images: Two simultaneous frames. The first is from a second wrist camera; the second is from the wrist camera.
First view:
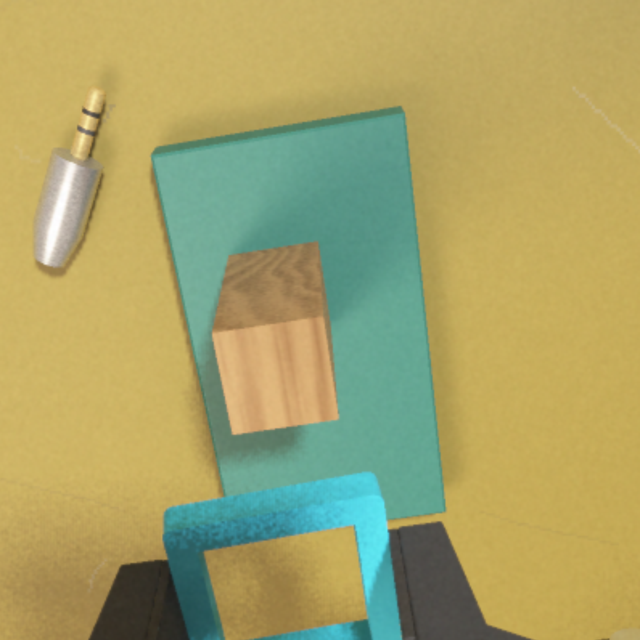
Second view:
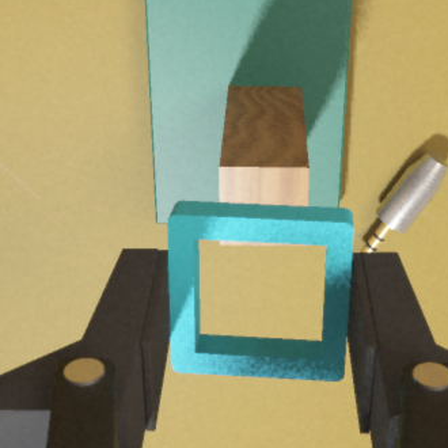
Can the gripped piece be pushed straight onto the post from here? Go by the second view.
No. Tilt the gripped piece's back end 4 deg to the right and 5 deg further from the camera, pivoting on its leading end. Shift the gripped piece 10.2 mm further from the camera. Then push it straight on.
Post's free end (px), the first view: (276, 377)
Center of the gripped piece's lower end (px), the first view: (285, 574)
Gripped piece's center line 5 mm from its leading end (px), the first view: (288, 597)
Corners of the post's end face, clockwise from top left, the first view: (211, 333), (323, 316), (338, 419), (232, 434)
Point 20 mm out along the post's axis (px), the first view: (274, 426)
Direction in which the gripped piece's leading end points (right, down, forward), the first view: [-0.08, -0.54, 0.84]
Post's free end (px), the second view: (263, 207)
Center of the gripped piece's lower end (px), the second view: (261, 283)
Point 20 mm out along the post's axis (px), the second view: (263, 256)
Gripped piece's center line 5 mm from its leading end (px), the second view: (259, 298)
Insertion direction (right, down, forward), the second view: [0.00, -0.48, 0.88]
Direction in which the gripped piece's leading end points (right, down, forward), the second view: [0.08, -0.41, 0.91]
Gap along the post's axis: 45.5 mm
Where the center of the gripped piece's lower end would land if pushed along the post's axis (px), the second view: (262, 162)
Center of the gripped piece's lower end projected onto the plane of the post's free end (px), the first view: (288, 432)
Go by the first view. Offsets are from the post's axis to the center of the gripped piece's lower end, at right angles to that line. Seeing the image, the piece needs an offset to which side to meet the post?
The left
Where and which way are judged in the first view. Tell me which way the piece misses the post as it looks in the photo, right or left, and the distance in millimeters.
Right, 2.2 millimeters
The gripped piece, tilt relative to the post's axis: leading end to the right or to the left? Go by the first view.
Left
